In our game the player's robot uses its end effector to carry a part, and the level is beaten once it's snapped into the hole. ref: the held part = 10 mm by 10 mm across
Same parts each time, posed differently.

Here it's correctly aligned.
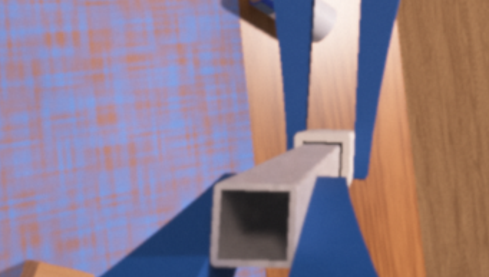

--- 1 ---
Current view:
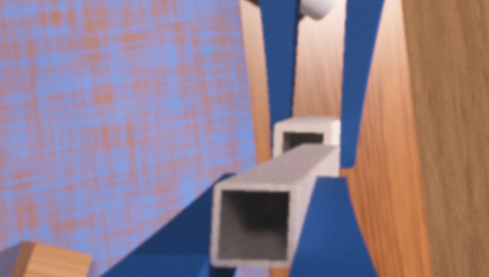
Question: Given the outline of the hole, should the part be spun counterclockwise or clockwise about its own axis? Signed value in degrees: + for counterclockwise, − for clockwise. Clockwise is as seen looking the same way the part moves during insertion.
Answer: 0
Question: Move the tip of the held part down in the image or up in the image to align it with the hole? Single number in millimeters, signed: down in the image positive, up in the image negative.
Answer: -2.8
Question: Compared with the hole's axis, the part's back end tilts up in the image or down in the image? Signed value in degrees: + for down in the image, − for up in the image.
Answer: -2
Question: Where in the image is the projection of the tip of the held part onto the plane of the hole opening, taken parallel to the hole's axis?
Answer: (320, 163)
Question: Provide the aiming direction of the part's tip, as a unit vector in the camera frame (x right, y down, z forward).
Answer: [-0.06, 0.09, 0.99]

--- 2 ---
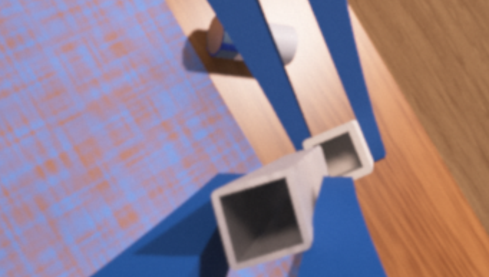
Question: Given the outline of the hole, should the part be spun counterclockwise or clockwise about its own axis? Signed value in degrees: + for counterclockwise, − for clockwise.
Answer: 6
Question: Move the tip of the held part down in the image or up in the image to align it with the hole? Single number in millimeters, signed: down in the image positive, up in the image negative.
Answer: -2.6
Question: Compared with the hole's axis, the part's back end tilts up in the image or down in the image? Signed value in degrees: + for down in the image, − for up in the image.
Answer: -1
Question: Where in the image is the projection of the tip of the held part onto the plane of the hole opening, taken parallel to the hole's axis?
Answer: (310, 166)
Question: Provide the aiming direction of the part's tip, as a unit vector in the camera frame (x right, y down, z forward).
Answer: [-0.09, 0.10, 0.99]

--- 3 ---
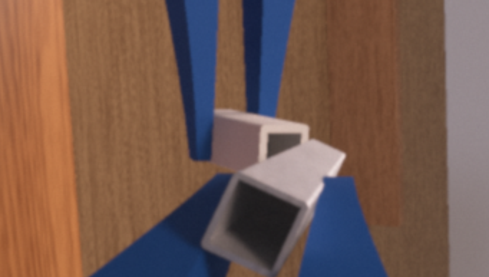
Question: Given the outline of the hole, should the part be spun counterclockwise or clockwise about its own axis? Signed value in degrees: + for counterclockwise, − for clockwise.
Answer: 23
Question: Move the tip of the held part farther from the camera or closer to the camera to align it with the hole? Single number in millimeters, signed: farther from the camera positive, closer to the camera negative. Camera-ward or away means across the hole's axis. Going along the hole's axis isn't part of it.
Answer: 1.3
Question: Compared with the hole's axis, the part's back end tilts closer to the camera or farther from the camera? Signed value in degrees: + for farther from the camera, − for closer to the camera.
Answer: -33
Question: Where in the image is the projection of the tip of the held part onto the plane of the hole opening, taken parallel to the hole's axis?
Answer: (279, 152)
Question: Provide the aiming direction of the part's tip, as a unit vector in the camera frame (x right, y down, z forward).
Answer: [-0.06, 0.09, 0.99]

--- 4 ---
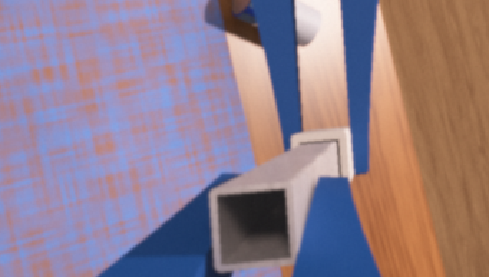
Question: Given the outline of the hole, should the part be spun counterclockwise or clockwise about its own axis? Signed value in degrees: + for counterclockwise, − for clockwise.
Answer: 0
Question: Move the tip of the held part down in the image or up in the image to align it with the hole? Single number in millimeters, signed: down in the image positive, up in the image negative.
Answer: 0.2
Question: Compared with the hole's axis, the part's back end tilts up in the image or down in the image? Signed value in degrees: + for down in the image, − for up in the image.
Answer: 0
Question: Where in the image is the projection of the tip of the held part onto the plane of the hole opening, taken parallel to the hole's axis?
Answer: (320, 160)
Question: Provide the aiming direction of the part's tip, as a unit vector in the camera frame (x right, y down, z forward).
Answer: [-0.06, 0.08, 1.00]

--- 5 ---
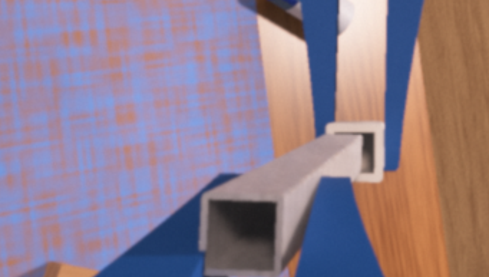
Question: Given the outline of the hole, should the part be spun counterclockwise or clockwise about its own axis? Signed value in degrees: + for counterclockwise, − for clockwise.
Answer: 1
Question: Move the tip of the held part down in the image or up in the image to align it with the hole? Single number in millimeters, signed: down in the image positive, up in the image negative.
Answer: -0.1
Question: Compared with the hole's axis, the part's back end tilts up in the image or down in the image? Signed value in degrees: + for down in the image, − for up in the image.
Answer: 2
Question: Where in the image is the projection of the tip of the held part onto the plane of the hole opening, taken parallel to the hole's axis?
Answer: (342, 152)
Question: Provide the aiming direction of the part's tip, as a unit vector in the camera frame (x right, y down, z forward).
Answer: [0.00, 0.06, 1.00]

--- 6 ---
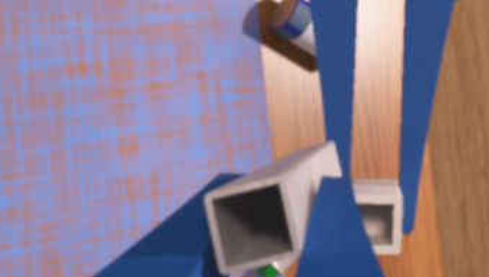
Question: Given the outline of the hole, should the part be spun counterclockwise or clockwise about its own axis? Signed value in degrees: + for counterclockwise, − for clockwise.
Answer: -15
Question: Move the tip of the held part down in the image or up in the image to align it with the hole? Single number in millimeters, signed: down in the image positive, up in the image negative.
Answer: 16.1
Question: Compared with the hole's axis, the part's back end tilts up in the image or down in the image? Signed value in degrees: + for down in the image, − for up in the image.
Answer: 0
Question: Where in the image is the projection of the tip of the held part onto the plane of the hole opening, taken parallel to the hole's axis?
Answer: (319, 163)
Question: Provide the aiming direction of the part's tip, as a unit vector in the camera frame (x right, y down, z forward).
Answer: [-0.06, 0.09, 0.99]

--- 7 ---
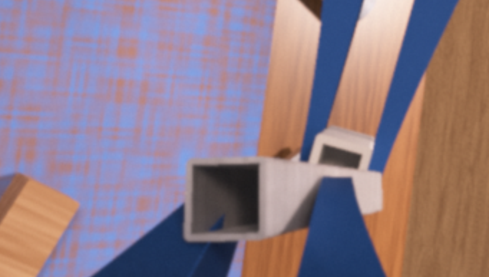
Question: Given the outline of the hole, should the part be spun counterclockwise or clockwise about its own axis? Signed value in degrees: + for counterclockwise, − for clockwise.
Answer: -17
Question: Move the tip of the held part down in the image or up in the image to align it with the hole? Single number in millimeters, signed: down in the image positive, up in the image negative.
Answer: -5.9
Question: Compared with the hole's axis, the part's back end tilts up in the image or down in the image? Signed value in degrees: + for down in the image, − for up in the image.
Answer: -6
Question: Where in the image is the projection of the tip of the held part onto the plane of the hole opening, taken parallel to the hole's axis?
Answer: (362, 191)
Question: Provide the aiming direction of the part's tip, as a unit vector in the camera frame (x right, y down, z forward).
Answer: [0.06, 0.17, 0.98]
